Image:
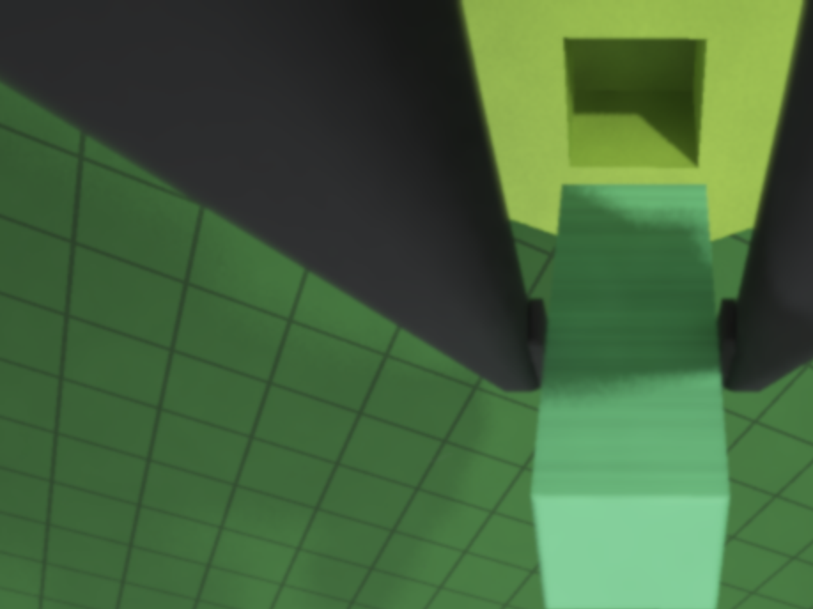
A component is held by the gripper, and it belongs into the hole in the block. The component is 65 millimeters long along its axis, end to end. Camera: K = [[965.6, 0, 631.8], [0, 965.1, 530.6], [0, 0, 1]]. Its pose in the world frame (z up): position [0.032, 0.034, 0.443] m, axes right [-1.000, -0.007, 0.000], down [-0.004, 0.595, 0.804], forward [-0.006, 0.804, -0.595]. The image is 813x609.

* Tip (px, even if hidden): (633,244)
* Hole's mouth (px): (634,106)
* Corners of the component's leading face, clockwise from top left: (565,184), (702,185), (695,298), (571,297)
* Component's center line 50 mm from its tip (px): (631,467)
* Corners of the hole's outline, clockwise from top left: (562,37), (707,38), (698,168), (569,167)
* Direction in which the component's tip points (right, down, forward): [0.01, -0.77, 0.63]
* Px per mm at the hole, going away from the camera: 5.0
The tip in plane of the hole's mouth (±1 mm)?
No
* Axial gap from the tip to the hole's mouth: 42.4 mm
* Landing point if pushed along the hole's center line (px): (633,104)
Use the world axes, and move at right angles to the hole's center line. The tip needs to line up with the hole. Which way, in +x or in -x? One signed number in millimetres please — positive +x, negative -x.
-0.2
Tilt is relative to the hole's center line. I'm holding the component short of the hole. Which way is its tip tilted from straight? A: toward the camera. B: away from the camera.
B
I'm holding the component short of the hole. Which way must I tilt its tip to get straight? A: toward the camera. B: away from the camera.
A
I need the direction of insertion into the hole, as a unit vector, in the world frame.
[0.00, 0.00, -1.00]
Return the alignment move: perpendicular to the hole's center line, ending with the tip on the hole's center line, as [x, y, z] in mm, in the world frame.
[-0.2, 0.3, 0.0]
